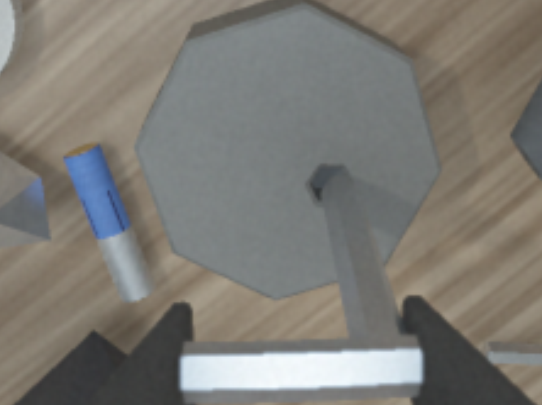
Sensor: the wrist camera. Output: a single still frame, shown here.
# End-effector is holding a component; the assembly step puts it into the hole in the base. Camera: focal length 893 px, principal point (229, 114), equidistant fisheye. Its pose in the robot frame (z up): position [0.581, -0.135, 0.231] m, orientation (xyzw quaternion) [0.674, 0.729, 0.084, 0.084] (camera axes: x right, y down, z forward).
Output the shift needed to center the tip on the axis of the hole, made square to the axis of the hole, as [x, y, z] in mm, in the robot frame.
[-0.7, -2.2, 0.0]

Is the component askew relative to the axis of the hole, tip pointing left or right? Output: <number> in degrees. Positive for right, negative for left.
1.3

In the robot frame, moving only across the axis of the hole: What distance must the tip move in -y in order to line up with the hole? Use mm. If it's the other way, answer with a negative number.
2
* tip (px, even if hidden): (339, 191)
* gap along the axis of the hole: 1 mm
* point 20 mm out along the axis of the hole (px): (339, 214)
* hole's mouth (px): (330, 186)

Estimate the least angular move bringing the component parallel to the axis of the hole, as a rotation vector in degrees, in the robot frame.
[-2, 0, 0]
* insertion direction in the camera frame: [0.01, -0.23, 0.97]

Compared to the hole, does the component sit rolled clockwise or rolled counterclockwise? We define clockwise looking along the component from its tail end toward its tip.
counterclockwise

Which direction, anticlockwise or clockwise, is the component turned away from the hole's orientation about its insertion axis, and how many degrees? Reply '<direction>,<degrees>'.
anticlockwise,6.7

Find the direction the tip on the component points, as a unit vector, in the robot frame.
[0.01, 0.03, -1.00]

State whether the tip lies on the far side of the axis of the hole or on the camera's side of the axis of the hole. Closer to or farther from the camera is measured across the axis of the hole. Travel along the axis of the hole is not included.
far side
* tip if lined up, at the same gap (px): (330, 188)
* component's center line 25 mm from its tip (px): (349, 228)
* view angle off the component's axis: 18.6°
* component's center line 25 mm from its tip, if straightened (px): (352, 229)
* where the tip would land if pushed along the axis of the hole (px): (339, 189)
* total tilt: 1.6°
